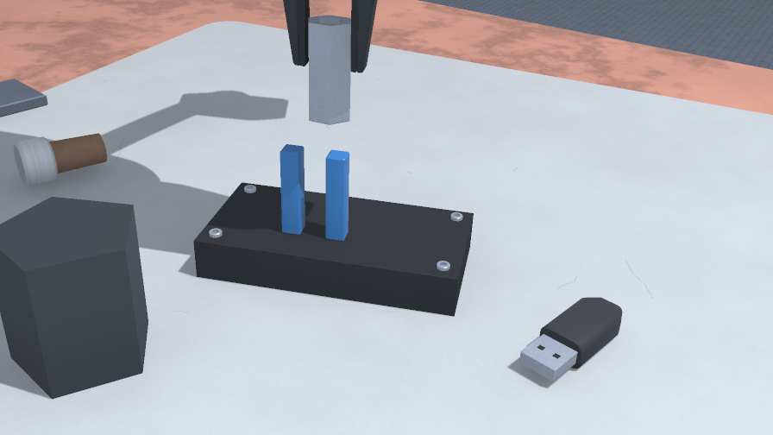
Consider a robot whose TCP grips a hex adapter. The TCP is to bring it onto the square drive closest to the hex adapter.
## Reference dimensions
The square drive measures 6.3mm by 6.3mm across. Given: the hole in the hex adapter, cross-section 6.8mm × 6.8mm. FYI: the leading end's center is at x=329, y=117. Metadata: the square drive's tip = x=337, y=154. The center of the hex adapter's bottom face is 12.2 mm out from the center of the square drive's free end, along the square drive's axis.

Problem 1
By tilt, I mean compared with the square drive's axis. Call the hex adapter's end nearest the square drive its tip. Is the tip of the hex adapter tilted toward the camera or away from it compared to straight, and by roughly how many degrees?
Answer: Toward the camera, 3°
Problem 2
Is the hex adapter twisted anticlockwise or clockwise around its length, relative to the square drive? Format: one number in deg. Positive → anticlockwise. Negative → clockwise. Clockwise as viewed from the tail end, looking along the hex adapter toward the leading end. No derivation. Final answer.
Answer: 16
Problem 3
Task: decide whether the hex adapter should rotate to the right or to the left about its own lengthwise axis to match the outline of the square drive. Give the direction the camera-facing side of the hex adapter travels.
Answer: Left
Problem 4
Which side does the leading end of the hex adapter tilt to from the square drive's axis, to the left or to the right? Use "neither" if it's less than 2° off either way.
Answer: neither
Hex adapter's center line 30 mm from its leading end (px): x=329, y=20
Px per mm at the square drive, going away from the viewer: 1.3
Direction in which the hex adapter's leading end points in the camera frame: [-0.04, 0.90, 0.44]
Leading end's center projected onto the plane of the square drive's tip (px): x=329, y=153
